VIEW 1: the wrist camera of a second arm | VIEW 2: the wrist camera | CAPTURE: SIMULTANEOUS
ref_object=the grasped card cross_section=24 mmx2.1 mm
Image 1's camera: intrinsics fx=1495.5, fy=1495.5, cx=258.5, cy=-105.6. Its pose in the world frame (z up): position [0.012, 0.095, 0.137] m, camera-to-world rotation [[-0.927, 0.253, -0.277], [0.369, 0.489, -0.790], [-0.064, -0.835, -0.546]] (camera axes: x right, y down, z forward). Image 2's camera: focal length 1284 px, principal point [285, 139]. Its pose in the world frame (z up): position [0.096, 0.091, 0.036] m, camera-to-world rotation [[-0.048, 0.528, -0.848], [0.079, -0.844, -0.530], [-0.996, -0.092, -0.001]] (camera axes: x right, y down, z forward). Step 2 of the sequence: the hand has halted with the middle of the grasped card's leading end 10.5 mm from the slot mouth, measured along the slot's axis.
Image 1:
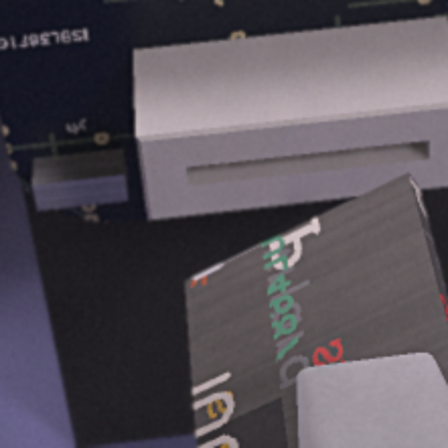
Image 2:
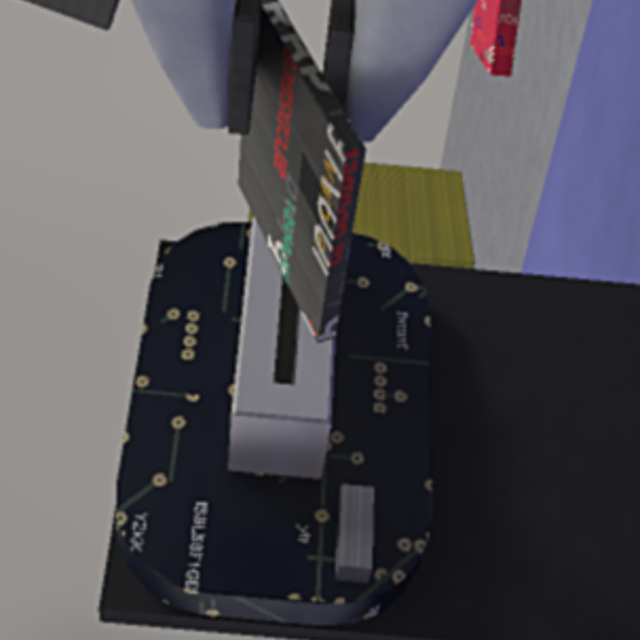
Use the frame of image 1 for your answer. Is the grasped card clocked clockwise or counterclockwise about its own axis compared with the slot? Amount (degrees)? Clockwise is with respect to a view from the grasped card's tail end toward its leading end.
counterclockwise, 27°
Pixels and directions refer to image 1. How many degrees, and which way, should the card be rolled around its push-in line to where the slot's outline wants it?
27° clockwise.
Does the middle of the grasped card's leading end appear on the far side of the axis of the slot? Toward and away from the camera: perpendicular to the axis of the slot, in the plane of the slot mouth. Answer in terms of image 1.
no
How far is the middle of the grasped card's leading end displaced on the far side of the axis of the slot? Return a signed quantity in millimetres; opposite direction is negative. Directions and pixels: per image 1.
-1.5
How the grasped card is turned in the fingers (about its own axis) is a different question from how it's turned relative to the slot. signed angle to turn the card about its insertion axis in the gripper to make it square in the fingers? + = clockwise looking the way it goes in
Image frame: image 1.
+27°
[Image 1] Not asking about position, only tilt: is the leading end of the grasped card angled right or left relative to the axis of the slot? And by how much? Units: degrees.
0°
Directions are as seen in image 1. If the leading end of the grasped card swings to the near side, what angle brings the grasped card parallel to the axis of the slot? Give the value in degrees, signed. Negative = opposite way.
0
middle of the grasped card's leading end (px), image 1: [300, 232]
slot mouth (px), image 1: [308, 163]
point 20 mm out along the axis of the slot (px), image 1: [335, 318]
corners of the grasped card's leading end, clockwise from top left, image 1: [184, 279], [408, 170], [418, 184], [196, 292]
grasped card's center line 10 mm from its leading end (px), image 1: [313, 315]
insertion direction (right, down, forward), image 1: [-0.09, -0.54, 0.84]
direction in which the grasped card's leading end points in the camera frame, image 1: [-0.10, -0.54, 0.84]
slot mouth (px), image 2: [290, 297]
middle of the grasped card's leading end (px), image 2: [284, 258]
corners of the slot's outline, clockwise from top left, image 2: [287, 217], [307, 219], [295, 385], [273, 383]
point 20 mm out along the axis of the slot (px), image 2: [302, 194]
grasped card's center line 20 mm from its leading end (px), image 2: [296, 143]
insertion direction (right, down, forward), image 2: [-0.06, 0.66, 0.75]
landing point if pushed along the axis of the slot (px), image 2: [278, 309]
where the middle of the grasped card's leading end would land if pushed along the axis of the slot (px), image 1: [288, 155]
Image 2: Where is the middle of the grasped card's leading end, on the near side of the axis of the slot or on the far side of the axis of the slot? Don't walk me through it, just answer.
near side
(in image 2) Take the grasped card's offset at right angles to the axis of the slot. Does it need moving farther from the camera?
Yes.
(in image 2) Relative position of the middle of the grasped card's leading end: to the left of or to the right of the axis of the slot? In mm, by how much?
left, 1.3 mm
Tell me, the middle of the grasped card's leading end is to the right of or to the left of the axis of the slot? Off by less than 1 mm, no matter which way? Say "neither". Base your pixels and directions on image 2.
left
